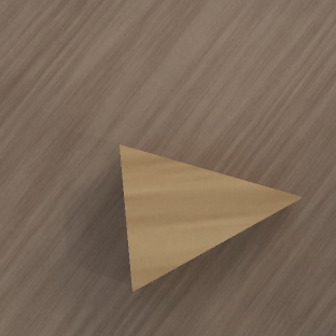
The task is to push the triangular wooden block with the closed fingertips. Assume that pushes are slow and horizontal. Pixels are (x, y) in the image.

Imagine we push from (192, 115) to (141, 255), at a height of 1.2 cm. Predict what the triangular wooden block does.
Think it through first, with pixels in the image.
In the image, it goes mostly down.
The center of mass is at (185, 212).
The push's line passes left of the center of mass.
Pushing down, left of the center of mass, turns it counterclockwise.
Answer: It slides, and turns counterclockwise by about 65° (seen from above).
